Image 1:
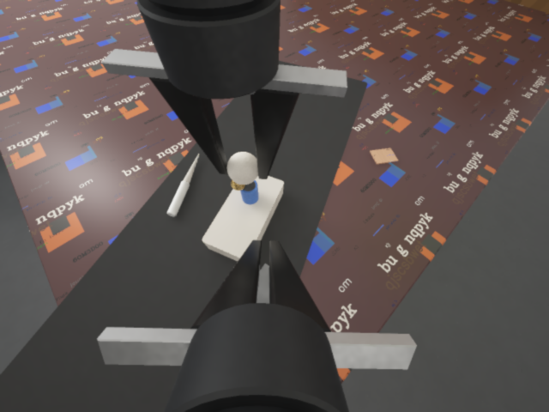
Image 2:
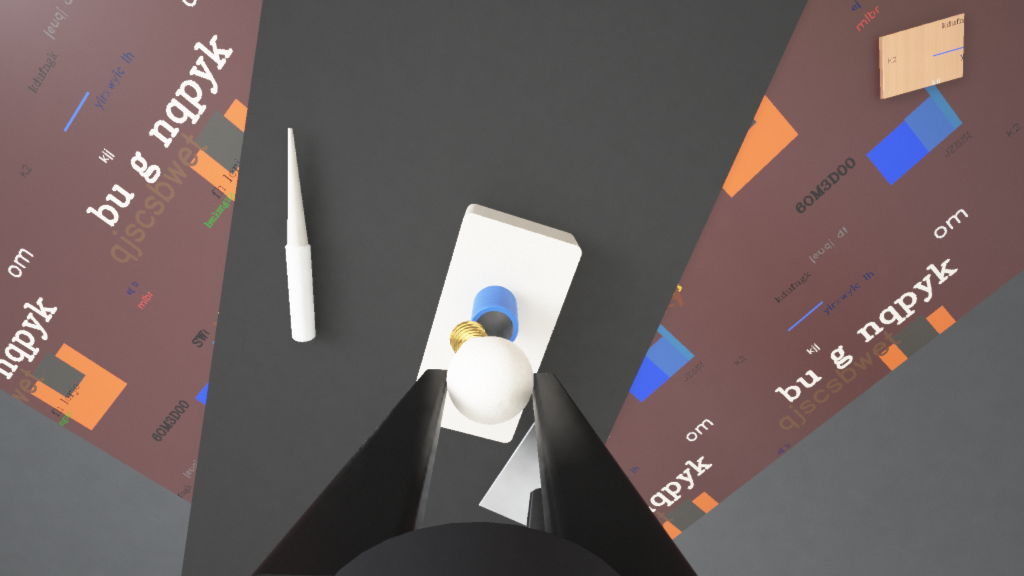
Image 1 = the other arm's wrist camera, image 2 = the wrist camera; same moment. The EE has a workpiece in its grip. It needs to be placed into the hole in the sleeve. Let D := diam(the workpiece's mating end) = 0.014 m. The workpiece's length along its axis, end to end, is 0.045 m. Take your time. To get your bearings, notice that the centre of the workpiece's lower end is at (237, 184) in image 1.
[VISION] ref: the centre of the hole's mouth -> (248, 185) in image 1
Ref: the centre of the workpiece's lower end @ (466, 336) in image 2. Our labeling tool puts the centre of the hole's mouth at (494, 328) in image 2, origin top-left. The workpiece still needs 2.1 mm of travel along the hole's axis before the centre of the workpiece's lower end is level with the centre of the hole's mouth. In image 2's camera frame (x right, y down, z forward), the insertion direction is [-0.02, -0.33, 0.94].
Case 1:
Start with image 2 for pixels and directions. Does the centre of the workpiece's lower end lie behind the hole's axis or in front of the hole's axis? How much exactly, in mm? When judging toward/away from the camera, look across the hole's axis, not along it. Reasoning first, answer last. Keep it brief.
Image 2: leading end at (466, 336), hole at (494, 328)
Image 1: leading end at (237, 184), hole at (248, 185)
Let g be the gap along the axis, d the offset away from image 2's camera, and s the offset to the right in image 2
s ≈ -10.1 mm
In image 2 it looks 3.1 mm out along the axis: 0.41 g + 0.91 d + 0.06 s = 3.1
In image 1 it looks 2.0 mm out along the axis: 0.58 g - 0.76 d - 0.31 s = 2.0
Solving: g = 2.1 mm, d = 3.1 mm
=> behind, 3.1 mm

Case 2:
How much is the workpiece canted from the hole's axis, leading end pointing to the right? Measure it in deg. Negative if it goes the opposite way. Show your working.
Leading end at (466, 336)
30 mm back along its center line: (489, 378)
If it were straight, that would be at (460, 375)
The difference has a component of 29.0 px to the right
At about 3.08 px/mm, that's 29.0 / 3.08 = 9.4 mm
Its rear end leans asin(9.4 / 30) = 18° that way, so its leading end points to the left
=> -18

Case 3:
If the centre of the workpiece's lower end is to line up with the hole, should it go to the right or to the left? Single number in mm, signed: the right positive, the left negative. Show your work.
Leading end at (466, 336), hole at (494, 328)
Gap along the axis ≈ 2.1 mm
Pushed straight in, it lands at (467, 333)
Its miss has a component of 26.4 px to the left
Scale that way ≈ 2.62 px/mm
Offset = 26.4 / 2.62 = 10.1 mm
=> 10.1

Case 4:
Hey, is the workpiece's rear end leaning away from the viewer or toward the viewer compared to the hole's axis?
away
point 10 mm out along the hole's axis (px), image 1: (247, 179)
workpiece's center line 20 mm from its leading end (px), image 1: (241, 174)
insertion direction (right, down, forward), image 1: [-0.02, 0.48, 0.87]
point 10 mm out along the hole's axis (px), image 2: (493, 340)
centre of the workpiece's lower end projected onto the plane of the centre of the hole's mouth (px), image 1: (238, 186)
